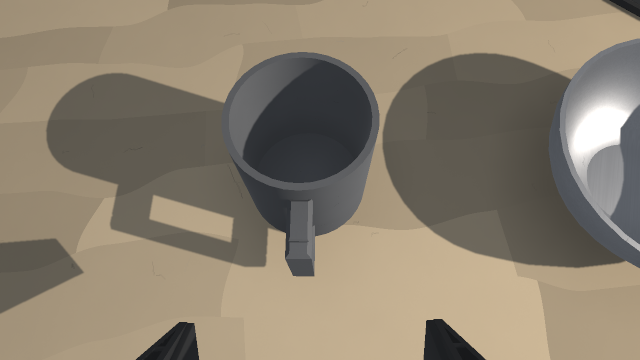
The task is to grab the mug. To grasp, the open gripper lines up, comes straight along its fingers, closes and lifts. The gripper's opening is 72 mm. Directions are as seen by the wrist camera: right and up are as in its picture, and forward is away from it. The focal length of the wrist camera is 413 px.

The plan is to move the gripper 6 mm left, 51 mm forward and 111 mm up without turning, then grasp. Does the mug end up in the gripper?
No.

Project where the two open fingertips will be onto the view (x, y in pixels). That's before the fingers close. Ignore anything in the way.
(217, 46) and (381, 43)

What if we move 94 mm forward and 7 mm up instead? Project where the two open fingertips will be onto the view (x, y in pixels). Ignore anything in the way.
(248, 263) and (380, 262)

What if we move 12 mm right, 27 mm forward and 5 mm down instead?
(248, 331) and (436, 329)

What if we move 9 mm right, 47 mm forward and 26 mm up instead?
(251, 240) and (418, 238)

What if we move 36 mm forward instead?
(224, 309) and (401, 307)

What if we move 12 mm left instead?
(159, 345) and (385, 342)

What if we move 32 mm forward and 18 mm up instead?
(221, 267) and (403, 265)

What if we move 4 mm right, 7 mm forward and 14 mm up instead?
(214, 296) and (429, 294)
